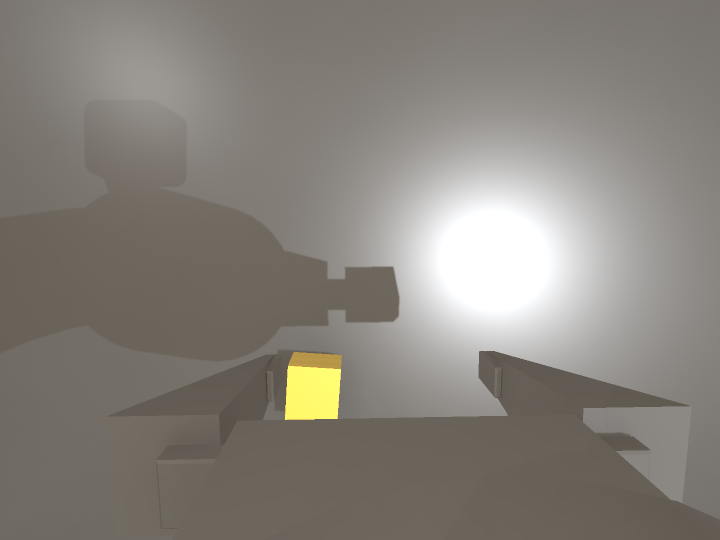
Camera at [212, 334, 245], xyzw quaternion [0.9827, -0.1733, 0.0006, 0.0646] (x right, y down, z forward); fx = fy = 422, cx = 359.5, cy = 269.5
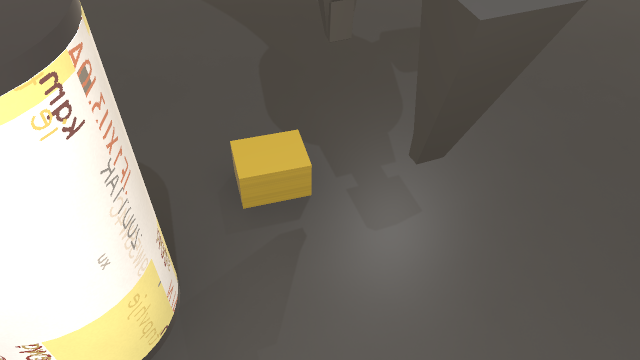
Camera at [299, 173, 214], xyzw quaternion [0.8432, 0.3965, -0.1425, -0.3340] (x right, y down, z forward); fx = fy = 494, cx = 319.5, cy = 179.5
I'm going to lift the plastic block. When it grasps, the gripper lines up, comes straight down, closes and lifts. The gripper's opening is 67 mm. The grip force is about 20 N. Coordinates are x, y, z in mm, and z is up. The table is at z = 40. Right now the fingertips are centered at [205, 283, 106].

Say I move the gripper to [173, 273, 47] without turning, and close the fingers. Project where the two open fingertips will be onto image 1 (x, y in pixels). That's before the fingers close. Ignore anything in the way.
[247, 363] and [386, 361]

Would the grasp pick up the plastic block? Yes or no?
Yes

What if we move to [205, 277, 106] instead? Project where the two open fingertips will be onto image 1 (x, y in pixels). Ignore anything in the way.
[288, 381] and [483, 378]

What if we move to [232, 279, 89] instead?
[359, 335] and [533, 333]
